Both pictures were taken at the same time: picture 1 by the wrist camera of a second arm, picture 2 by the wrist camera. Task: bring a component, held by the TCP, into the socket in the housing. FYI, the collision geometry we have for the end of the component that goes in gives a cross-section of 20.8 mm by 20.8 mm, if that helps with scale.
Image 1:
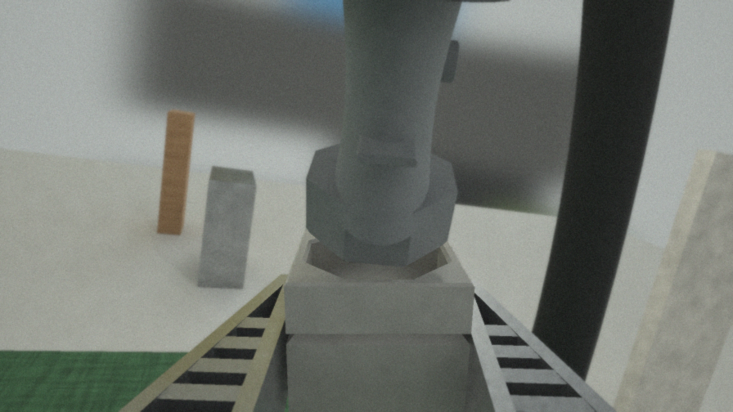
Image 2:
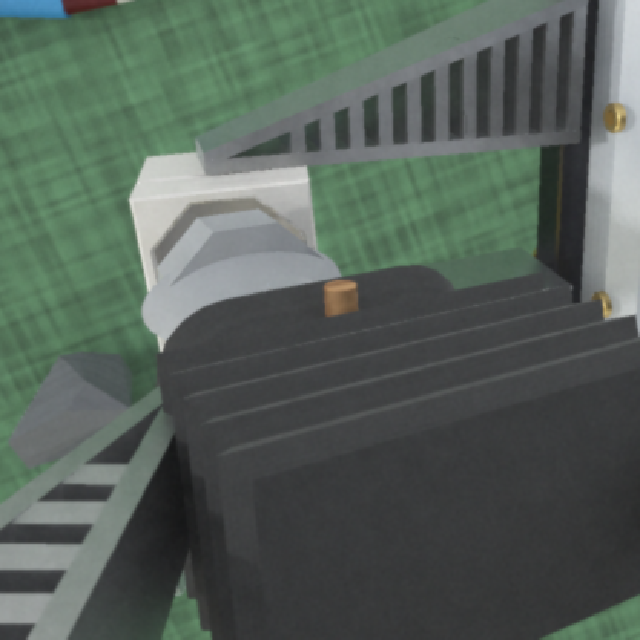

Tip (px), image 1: x=377, y=223
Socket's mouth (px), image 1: x=376, y=250
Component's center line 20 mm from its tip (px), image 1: x=390, y=99
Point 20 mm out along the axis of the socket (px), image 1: x=378, y=122
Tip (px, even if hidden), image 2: x=233, y=281
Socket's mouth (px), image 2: x=233, y=270
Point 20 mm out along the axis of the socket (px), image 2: x=230, y=331
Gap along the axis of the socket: 4.5 mm
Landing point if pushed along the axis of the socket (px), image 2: x=233, y=269
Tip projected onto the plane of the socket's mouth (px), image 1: x=376, y=250
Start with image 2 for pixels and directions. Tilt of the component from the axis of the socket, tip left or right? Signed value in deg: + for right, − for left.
-17
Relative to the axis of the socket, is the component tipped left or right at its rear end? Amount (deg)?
17 deg right
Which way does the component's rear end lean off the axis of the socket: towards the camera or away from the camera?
Towards
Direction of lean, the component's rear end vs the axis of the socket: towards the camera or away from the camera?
Towards
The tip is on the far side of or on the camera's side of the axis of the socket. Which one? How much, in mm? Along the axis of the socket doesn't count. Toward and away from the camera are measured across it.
0.1 mm to the camera's side
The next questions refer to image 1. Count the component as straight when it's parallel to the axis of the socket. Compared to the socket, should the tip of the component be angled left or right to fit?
Right.
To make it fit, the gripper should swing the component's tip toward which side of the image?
Right
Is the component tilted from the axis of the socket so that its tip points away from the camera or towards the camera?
Away
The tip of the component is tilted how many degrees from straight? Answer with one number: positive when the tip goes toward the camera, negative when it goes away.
-18°
